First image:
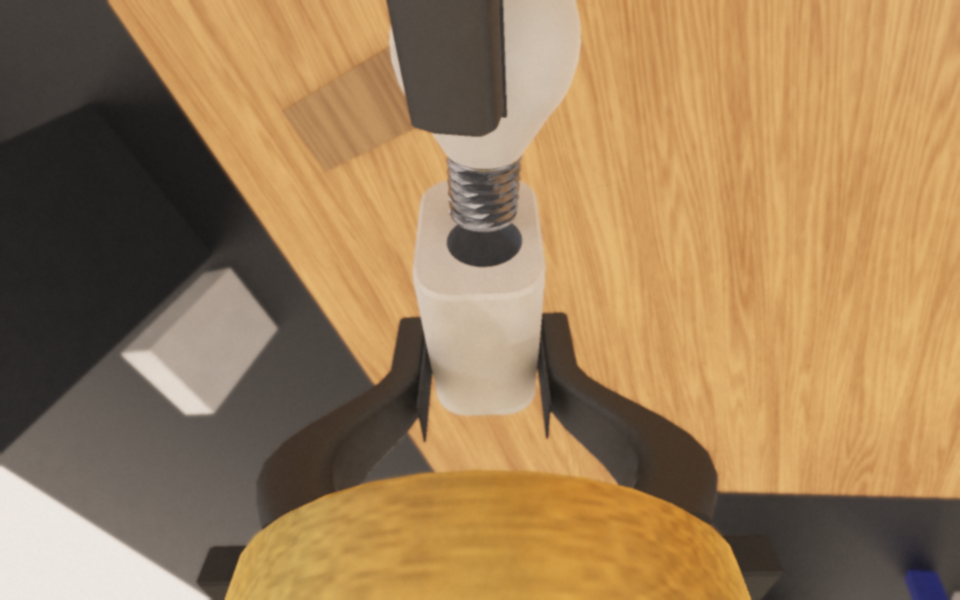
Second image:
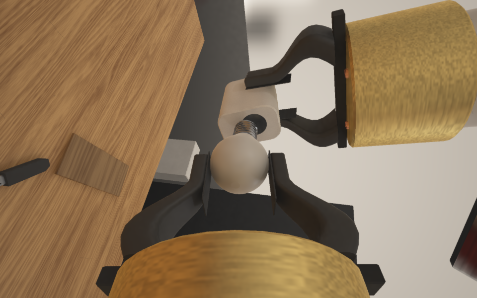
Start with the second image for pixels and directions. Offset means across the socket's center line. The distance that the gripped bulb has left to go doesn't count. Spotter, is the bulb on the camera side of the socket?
No

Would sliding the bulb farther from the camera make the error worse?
Yes

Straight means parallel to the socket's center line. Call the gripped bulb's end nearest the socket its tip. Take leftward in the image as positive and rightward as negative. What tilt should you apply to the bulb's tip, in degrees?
4.1°

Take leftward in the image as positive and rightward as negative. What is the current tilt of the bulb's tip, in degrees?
-4.1°

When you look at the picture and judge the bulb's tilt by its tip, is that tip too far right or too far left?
The tip is too far right.

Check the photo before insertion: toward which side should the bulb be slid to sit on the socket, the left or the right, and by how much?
The right, 4.7 mm

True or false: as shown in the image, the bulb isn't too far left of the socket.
False

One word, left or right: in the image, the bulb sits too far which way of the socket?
left
